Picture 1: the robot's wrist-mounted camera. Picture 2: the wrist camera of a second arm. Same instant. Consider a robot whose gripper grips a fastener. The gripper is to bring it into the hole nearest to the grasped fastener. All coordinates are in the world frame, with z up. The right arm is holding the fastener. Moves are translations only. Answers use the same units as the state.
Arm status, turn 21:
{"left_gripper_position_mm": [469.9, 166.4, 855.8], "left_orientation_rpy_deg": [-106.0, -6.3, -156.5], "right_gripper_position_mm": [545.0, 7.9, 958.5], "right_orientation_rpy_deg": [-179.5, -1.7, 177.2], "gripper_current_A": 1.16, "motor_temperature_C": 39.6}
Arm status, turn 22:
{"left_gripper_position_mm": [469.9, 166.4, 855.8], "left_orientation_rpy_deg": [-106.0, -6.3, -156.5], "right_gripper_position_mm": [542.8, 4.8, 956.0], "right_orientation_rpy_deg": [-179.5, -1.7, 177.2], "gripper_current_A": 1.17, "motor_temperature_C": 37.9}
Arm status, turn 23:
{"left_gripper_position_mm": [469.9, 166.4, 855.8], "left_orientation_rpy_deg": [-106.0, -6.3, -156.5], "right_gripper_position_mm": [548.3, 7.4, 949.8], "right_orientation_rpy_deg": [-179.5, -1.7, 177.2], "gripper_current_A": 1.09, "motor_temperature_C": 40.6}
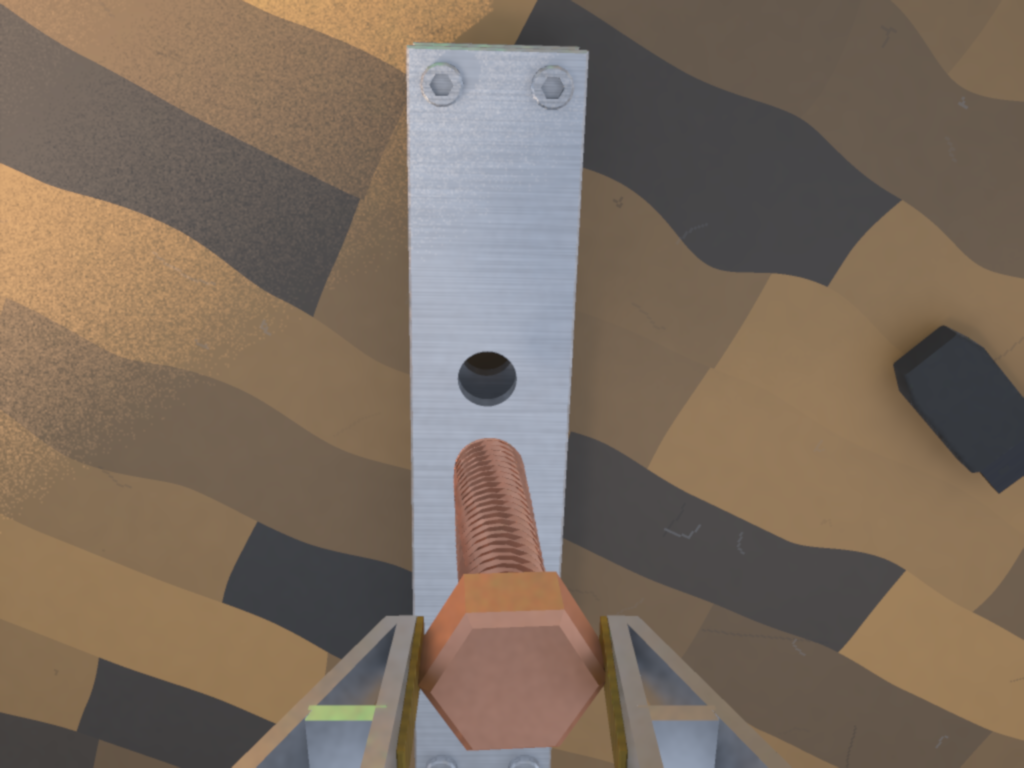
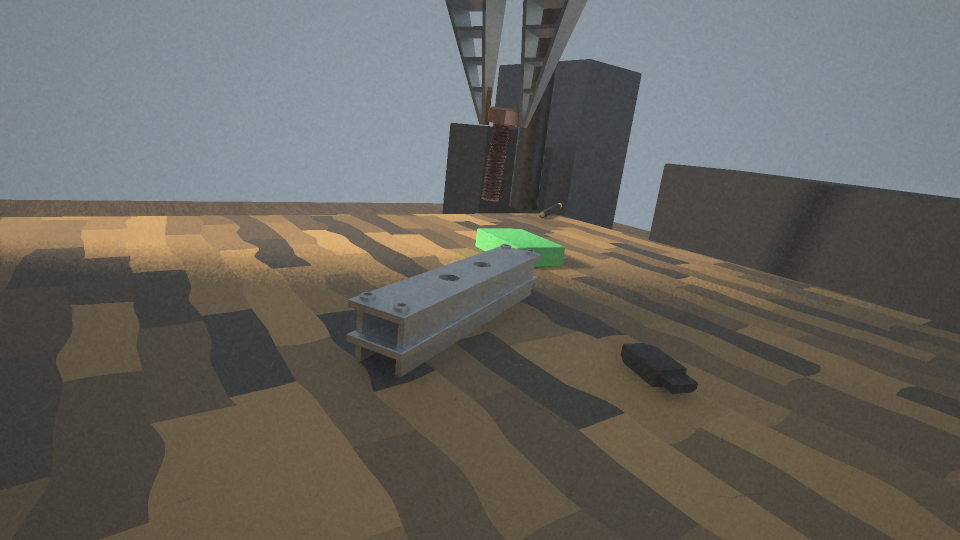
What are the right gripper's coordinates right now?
[548.3, 7.4, 949.8]

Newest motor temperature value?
40.6 C

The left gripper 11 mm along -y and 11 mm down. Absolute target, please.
[469.9, 155.4, 844.8]
